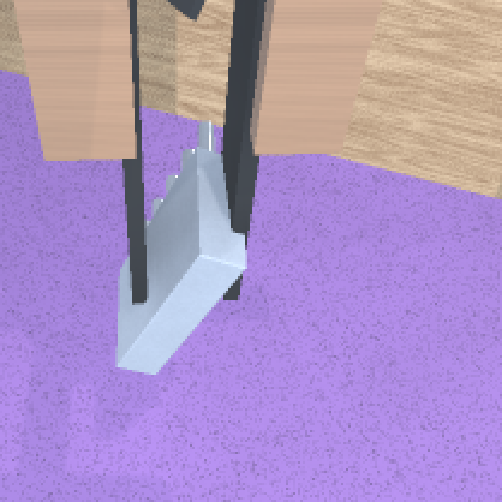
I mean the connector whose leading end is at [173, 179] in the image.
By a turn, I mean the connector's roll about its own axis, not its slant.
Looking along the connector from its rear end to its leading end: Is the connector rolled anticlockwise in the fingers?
no
